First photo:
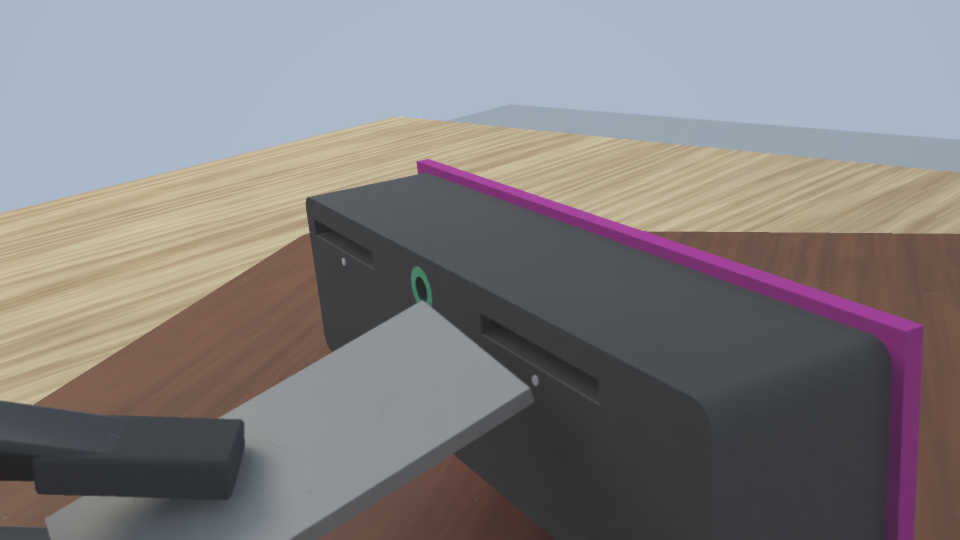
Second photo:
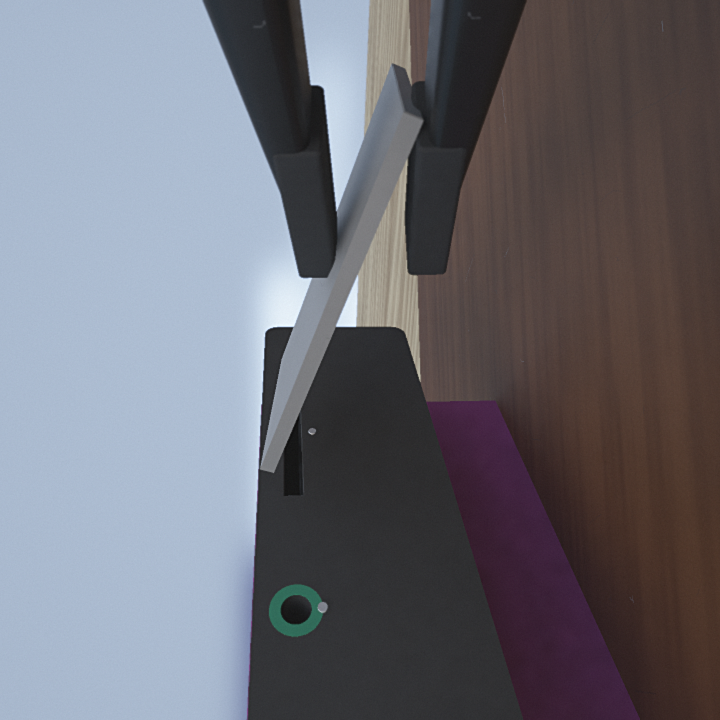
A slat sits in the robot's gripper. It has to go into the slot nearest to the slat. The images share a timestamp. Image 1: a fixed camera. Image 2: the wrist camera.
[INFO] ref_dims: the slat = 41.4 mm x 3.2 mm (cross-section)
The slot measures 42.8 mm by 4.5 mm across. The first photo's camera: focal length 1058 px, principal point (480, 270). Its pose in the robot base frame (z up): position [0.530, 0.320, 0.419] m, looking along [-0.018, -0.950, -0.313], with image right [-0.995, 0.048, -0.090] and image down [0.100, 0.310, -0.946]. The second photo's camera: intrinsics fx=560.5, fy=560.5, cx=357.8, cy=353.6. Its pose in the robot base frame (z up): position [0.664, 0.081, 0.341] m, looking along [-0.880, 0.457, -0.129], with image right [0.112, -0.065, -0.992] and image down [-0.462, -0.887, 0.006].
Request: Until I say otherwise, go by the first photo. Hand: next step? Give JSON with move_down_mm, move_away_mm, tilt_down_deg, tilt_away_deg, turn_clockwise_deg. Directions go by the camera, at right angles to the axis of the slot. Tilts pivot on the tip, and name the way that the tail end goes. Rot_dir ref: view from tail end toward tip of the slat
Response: {"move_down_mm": 4.8, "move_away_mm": -1.1, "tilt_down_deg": -14, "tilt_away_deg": -9, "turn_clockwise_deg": -7}
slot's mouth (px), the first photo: (534, 355)
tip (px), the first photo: (474, 346)
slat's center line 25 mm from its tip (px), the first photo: (360, 415)
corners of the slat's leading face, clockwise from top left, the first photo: (423, 299), (530, 387), (535, 401), (427, 312)
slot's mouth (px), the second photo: (292, 432)
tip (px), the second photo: (277, 410)
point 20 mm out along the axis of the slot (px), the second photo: (292, 375)
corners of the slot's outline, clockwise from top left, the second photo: (284, 382), (299, 382), (303, 494), (284, 495)
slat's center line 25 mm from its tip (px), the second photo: (307, 334)
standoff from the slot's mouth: 11 mm
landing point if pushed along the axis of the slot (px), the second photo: (278, 440)
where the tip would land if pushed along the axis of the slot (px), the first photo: (524, 332)

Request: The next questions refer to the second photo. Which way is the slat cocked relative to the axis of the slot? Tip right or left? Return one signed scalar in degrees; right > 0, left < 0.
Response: -16.5

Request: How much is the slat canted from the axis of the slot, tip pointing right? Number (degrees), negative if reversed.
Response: -16.5
